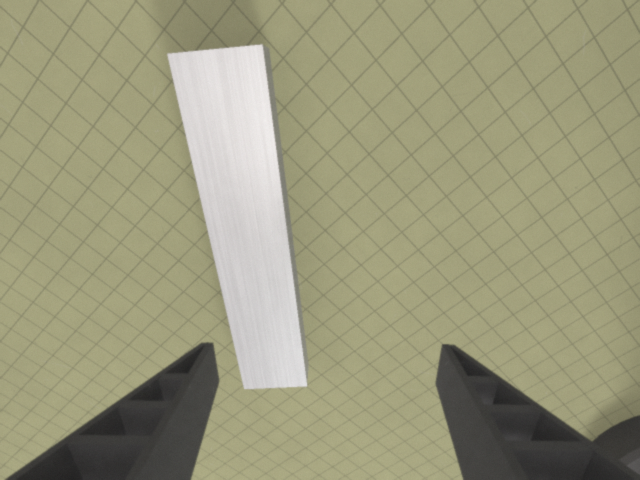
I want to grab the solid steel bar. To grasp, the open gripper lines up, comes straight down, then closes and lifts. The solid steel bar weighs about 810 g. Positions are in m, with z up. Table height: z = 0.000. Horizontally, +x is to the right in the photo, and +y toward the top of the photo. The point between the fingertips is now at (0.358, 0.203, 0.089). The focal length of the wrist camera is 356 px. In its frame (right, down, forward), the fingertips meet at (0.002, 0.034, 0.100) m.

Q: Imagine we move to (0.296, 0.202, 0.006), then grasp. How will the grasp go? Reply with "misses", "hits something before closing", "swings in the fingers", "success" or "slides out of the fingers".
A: hits something before closing

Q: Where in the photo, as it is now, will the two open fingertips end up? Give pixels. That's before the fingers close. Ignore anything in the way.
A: (141, 241) and (264, 241)
